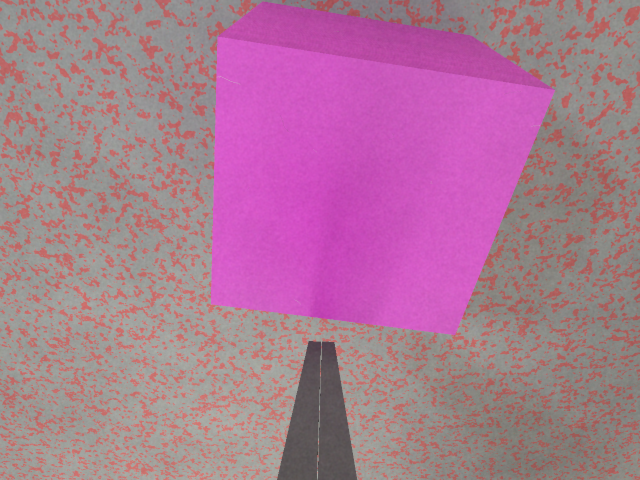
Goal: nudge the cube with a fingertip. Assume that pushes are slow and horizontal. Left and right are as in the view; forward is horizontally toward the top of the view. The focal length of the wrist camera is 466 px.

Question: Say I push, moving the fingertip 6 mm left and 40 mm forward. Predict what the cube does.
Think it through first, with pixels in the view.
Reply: The push goes from (320, 358) to (299, 254).
In the view, it goes mostly up.
The center of mass is at (352, 157). Projected to the push's height, it's at (355, 185).
The push's line passes left of the center of mass.
Pushing up, left of the center of mass, turns it clockwise.
Answer: It slides, and turns clockwise by about 10° (seen from above).

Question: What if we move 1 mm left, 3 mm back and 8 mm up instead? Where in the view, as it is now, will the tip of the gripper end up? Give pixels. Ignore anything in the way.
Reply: (317, 384)

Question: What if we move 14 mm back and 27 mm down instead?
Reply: (322, 331)

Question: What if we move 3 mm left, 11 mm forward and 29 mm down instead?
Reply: (314, 276)

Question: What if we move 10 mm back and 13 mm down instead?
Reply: (321, 351)
